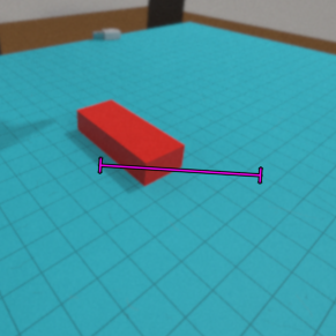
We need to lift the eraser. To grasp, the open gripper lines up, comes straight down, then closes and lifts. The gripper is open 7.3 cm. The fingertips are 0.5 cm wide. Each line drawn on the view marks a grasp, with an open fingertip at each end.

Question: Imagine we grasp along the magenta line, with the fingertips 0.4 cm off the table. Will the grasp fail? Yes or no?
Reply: Yes
